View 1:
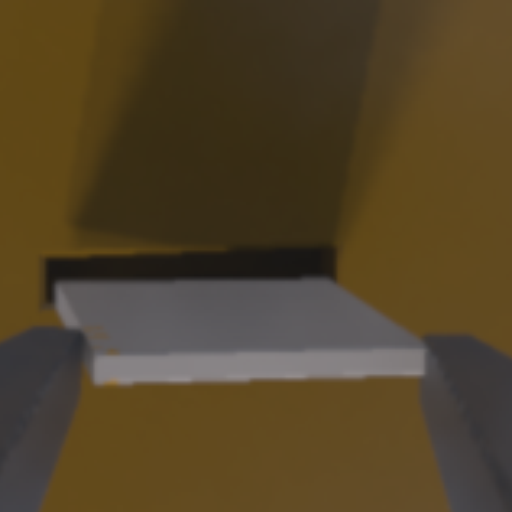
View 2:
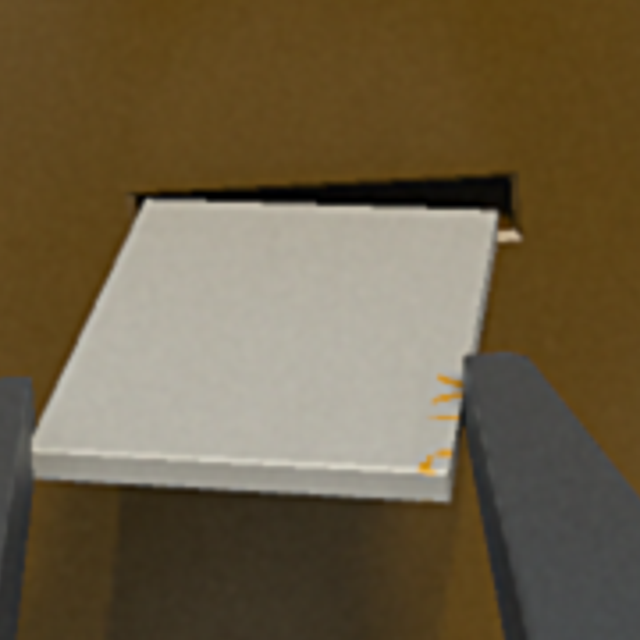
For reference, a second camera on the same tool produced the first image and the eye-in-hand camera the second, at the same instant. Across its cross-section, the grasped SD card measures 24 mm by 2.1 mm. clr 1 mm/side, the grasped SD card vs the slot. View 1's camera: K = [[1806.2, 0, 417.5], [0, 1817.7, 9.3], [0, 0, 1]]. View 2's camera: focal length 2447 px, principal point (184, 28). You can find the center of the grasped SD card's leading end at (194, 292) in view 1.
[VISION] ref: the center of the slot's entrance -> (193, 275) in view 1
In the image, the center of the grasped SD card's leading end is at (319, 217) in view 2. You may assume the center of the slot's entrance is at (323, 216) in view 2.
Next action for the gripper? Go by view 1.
Tilt the grasped SD card's tail end 6.0° to the left, pivoting on its leading end. Roll it 2.4° anticlockwise, as seen from its tail end. Move the grasped SD card 1.1 mm toward the top of the picture. Then push it straight in.
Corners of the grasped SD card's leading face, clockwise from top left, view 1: (56, 282), (328, 278), (327, 302), (56, 306)
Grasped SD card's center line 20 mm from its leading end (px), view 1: (235, 333)
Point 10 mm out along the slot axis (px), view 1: (199, 295)
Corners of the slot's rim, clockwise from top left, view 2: (133, 199), (510, 179), (514, 233), (140, 252)
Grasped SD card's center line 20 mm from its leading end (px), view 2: (270, 367)
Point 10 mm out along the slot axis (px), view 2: (316, 283)
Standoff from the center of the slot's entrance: 2.5 mm
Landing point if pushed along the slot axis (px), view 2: (321, 202)
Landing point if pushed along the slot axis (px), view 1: (193, 287)
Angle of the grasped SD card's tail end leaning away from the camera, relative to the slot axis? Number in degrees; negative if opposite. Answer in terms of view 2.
1.9
